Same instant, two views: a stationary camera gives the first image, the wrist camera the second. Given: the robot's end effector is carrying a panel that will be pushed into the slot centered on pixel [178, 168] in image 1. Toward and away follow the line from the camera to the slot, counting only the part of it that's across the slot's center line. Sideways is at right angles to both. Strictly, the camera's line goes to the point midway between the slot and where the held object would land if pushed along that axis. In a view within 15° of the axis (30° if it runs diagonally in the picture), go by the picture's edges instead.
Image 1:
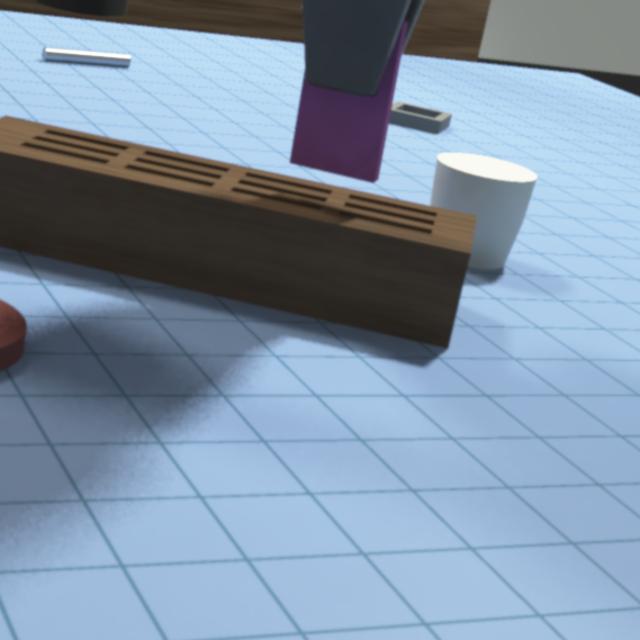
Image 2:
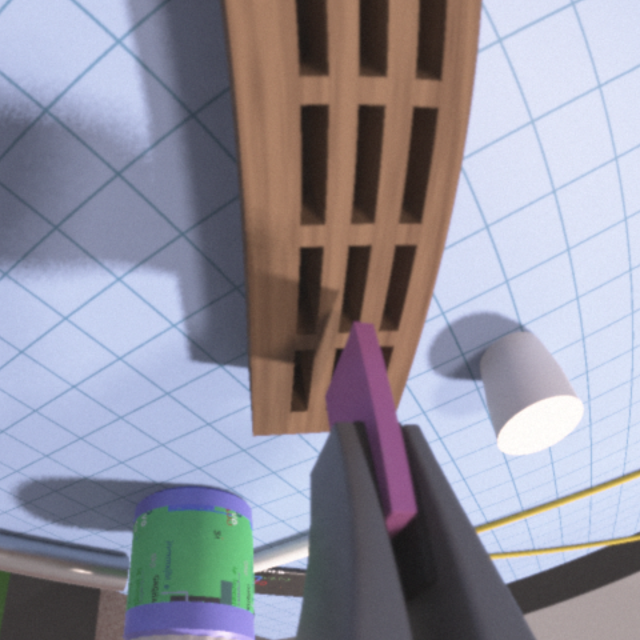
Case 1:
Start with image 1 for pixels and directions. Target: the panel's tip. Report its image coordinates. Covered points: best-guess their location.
(333, 171)

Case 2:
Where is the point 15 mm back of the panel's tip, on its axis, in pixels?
(343, 113)

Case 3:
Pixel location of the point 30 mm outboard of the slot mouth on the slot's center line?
(196, 52)

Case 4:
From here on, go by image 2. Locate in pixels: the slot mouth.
(367, 167)

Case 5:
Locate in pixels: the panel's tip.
(347, 361)

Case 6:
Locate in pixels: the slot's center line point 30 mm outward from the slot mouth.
(427, 279)

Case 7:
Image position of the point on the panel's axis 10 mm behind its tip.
(355, 399)

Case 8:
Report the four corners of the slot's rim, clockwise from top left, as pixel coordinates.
(357, 104), (385, 104), (374, 224), (350, 224)

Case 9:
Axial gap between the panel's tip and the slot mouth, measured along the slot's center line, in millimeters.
7.8 mm

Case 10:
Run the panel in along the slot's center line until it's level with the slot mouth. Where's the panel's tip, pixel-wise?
(341, 334)

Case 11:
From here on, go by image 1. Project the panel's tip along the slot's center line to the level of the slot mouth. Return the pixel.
(327, 201)

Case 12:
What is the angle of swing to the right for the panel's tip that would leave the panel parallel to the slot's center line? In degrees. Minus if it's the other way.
-1

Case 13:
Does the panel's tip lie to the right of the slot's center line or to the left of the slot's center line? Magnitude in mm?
Right, 39.0 mm

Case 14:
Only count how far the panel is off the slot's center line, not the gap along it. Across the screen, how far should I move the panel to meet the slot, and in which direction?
39.0 mm to the left

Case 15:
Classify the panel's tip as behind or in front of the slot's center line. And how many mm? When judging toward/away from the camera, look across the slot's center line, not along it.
In front, 7.3 mm

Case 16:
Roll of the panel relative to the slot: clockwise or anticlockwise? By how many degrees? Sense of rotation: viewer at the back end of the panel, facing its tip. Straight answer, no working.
Clockwise, 10°

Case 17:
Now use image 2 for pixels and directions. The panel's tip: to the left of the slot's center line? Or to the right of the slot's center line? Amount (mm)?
Left, 16.3 mm

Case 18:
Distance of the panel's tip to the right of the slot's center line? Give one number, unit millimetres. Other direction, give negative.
-16.3
